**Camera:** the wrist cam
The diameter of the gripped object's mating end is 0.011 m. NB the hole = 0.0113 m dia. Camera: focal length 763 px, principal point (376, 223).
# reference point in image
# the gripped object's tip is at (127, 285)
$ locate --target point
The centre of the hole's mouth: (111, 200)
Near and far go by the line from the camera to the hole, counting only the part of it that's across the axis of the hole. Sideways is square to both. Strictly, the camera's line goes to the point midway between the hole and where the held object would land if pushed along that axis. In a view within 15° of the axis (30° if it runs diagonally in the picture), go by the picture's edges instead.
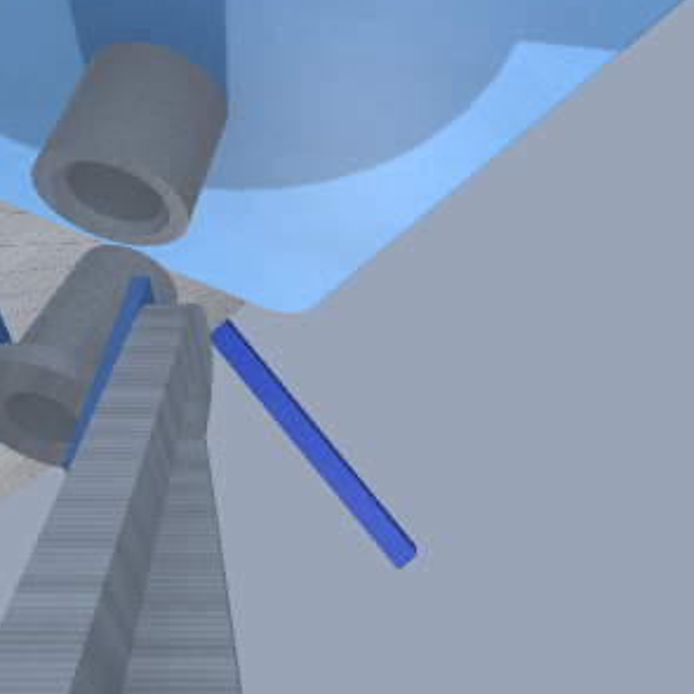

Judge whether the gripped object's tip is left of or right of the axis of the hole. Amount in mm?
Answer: 5 mm right
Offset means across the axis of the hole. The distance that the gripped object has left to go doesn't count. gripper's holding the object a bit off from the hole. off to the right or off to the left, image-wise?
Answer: to the right
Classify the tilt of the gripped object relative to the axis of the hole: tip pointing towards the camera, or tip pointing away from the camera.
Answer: away
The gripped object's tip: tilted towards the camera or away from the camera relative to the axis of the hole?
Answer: away
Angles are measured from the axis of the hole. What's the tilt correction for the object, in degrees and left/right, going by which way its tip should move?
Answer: 8° left
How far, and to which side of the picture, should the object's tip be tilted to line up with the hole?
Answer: 8° to the left
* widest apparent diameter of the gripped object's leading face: 106 px
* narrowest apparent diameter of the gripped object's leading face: 68 px
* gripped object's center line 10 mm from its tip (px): (83, 354)
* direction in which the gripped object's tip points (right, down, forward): [0.17, -0.60, 0.78]
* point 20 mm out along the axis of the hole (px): (38, 358)
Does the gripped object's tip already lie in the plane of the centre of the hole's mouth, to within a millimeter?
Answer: no
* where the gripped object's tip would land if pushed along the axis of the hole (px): (159, 207)
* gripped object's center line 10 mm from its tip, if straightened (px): (92, 371)
